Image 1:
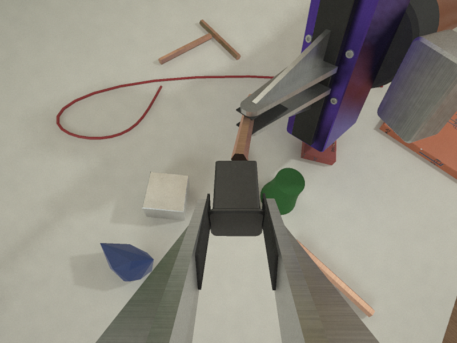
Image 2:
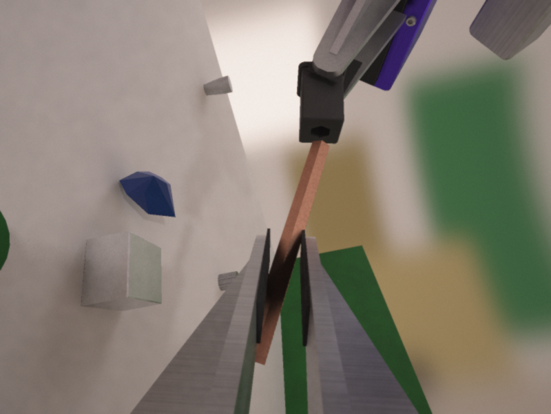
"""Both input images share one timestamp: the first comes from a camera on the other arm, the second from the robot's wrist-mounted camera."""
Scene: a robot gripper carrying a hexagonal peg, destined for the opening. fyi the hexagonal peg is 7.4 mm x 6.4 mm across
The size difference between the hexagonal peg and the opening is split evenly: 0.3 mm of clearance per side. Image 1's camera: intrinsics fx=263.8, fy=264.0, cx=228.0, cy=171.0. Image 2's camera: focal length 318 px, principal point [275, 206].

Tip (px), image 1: [239, 159]
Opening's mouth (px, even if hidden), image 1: [236, 172]
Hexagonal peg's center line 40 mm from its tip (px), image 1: [247, 120]
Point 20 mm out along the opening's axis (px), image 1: [235, 139]
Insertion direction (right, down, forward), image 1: [-0.01, 0.77, -0.63]
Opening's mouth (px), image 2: [320, 132]
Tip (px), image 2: [320, 146]
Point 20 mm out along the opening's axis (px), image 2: [320, 180]
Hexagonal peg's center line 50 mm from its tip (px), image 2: [280, 274]
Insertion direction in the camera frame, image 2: [0.05, -0.94, 0.34]
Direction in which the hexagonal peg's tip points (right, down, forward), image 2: [0.30, -0.85, 0.44]
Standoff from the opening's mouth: 7 mm
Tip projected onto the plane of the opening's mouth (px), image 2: [320, 130]
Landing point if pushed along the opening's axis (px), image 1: [239, 172]
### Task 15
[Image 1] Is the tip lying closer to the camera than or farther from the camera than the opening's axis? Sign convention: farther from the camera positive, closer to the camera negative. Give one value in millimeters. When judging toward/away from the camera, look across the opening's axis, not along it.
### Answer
0
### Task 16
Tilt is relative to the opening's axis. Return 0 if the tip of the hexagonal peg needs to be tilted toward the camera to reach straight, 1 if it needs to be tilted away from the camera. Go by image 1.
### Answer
1
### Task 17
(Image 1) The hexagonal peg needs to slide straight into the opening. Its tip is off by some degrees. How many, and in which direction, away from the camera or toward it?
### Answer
15 degrees, toward the camera.
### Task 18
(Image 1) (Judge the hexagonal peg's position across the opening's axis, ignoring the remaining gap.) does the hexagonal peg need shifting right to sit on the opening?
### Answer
no
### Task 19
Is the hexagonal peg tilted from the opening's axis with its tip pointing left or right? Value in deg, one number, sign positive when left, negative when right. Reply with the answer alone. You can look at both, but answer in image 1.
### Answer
7
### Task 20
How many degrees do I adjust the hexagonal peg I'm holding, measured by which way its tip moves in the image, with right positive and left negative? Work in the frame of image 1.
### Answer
7°
